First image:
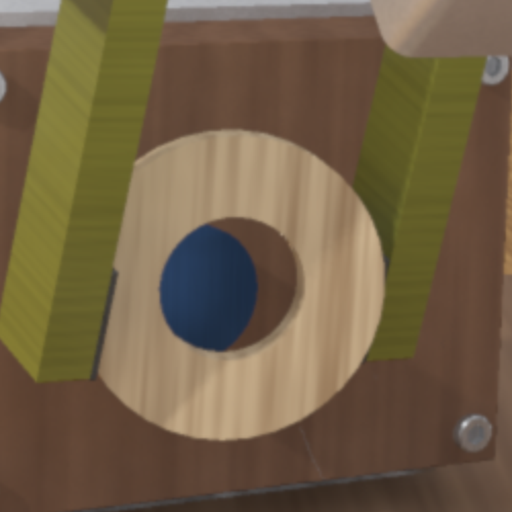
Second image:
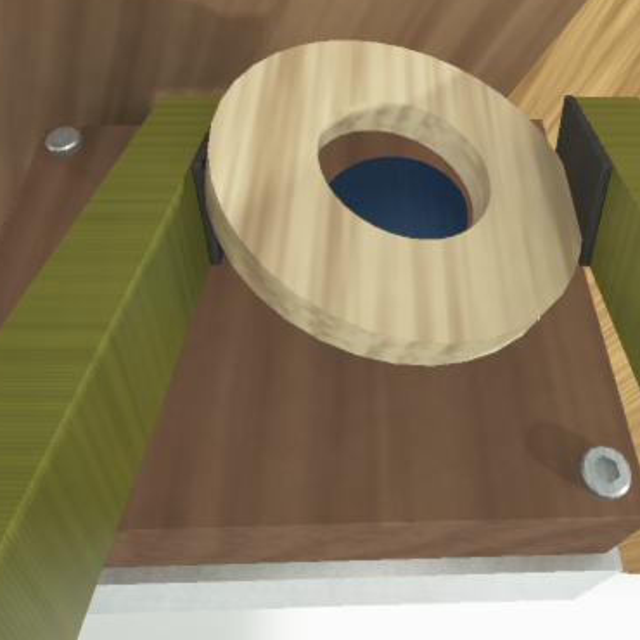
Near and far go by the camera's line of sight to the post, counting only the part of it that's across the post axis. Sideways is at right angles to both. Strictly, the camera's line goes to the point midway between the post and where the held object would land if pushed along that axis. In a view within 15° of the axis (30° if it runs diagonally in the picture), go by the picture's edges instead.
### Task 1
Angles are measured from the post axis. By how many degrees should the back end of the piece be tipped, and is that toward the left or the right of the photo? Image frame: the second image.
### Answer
16°, toward the left.
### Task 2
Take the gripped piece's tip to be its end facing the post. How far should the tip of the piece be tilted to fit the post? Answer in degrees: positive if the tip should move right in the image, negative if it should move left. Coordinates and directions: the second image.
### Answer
+16°
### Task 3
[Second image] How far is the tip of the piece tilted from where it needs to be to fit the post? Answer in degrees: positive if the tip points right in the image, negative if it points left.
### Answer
-16°
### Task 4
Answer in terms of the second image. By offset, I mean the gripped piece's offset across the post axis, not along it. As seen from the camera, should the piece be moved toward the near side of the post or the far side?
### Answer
far
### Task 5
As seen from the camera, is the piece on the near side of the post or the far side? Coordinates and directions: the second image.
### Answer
near
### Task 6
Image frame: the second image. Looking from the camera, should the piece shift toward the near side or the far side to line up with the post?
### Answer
Far side
